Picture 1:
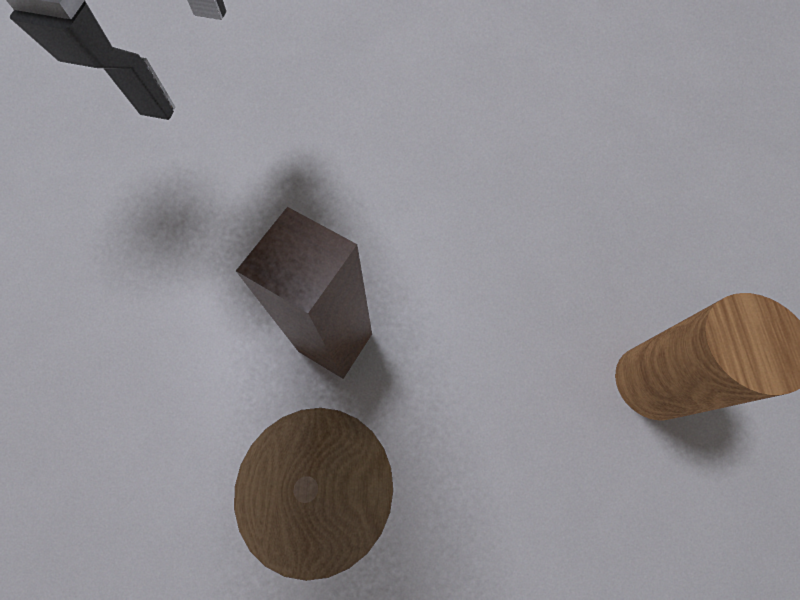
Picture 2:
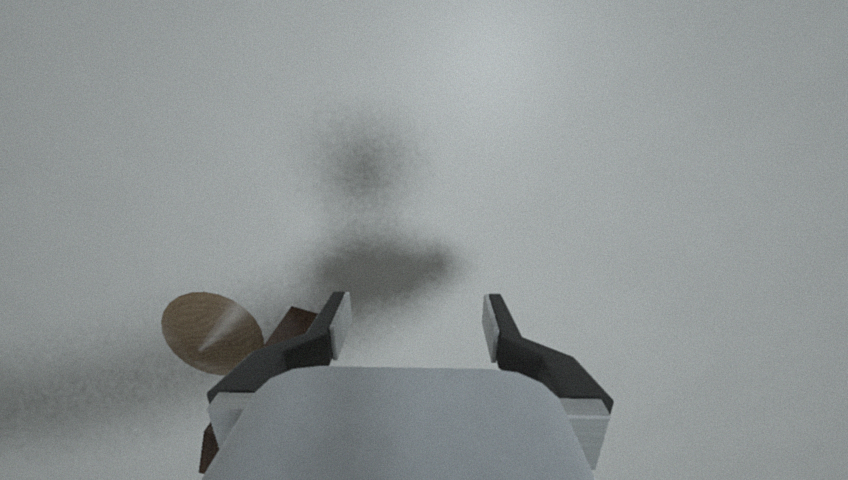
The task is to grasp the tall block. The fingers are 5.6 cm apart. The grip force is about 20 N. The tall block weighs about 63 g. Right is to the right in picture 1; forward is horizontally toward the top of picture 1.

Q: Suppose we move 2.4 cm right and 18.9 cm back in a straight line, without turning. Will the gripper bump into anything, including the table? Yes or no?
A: No
